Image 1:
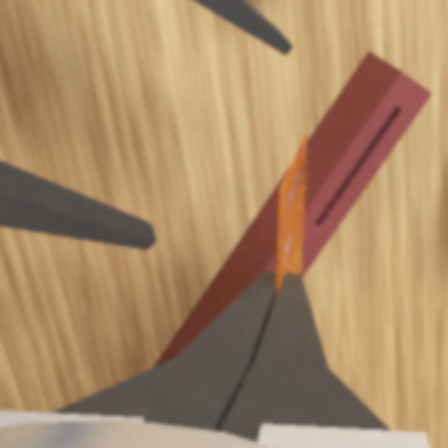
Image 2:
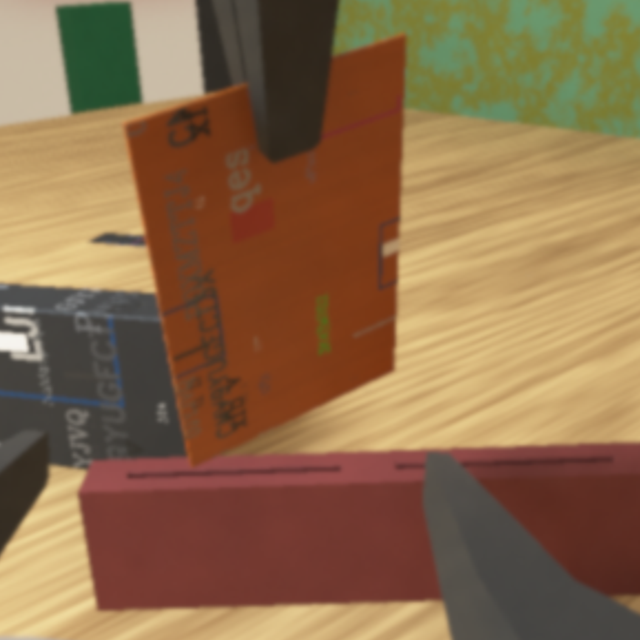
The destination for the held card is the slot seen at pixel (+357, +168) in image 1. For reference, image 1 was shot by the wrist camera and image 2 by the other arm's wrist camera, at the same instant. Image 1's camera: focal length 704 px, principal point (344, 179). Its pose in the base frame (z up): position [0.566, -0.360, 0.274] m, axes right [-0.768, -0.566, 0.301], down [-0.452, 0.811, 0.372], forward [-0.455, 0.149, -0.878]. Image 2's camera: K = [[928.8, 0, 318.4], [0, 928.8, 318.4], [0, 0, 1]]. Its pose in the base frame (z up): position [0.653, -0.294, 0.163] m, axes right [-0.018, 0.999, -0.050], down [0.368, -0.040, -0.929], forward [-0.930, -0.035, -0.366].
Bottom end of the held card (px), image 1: (302, 212)
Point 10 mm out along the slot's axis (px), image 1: (366, 178)
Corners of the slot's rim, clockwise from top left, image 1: (396, 106), (402, 109), (319, 228), (314, 225)
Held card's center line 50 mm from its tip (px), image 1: (290, 258)
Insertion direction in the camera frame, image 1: [-0.30, -0.37, 0.88]
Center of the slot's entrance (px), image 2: (234, 471)
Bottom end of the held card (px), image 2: (297, 416)
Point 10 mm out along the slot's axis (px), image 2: (231, 437)
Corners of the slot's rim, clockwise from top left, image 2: (129, 472), (340, 464), (340, 470), (127, 477)
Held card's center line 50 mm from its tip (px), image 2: (285, 245)
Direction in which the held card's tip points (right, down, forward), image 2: [0.03, 0.73, 0.68]
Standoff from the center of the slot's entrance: 26 mm
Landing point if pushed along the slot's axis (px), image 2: (303, 514)
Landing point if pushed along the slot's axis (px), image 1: (285, 183)
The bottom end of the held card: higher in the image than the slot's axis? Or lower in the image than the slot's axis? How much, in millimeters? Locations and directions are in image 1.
Lower, 3 mm
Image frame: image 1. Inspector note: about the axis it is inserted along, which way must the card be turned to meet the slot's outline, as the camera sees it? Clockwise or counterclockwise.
clockwise
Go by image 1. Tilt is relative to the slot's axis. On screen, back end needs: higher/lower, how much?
Lower, 11°
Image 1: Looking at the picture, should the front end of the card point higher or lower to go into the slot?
higher
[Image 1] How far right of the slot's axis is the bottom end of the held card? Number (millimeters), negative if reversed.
-28
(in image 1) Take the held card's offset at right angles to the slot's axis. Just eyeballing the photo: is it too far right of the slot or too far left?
It's too far left.
